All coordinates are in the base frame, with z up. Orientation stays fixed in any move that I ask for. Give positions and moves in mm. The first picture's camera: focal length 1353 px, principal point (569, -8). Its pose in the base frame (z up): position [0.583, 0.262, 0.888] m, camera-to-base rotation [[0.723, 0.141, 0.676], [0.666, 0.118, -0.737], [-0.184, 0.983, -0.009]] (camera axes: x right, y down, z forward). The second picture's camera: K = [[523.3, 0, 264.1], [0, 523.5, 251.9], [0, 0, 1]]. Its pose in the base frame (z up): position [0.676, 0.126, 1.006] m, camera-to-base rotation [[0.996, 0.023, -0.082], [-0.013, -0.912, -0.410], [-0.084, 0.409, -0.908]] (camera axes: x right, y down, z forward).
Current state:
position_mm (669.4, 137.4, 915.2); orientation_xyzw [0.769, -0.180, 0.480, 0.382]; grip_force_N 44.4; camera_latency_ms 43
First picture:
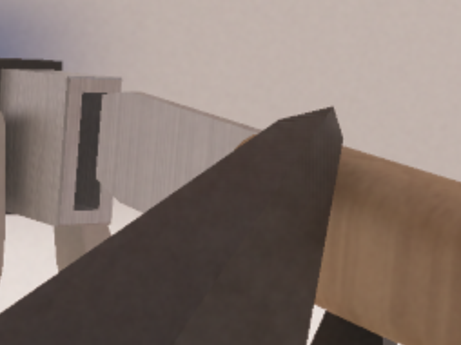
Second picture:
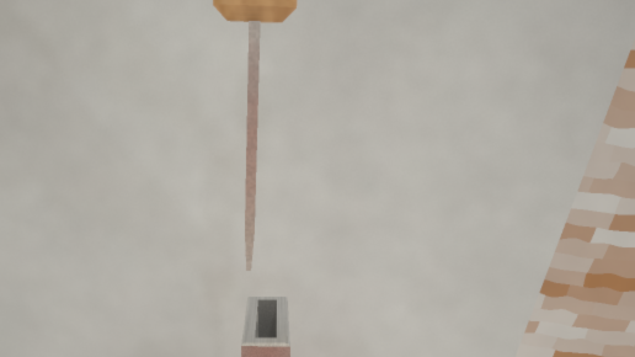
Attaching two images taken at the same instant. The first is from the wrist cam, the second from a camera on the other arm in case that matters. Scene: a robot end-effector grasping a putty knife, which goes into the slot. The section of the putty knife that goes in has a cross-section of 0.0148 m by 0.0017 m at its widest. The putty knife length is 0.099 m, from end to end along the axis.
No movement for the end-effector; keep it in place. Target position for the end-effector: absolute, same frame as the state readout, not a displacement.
(669.4, 137.4, 915.2)

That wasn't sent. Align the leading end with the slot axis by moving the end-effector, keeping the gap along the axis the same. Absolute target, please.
(672.9, 137.7, 917.9)
